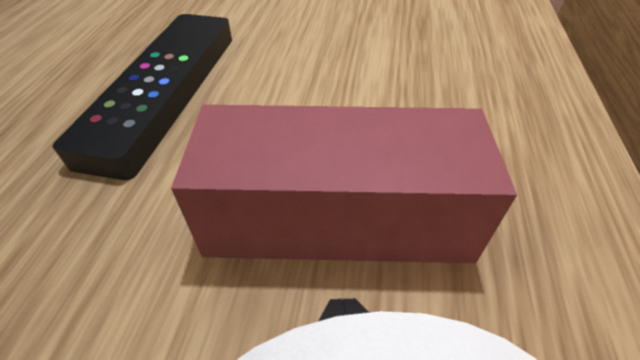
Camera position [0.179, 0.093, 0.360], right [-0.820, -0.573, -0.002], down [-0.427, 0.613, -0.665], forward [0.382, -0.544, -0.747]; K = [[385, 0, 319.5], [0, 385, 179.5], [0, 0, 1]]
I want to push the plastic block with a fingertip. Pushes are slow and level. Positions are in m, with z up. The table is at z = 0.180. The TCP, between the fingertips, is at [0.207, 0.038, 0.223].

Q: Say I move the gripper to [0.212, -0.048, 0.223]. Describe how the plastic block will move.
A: It slides, and turns counterclockwise by about 25° (seen from above).

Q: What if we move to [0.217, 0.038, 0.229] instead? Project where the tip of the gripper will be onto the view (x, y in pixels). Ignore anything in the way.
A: [320, 280]
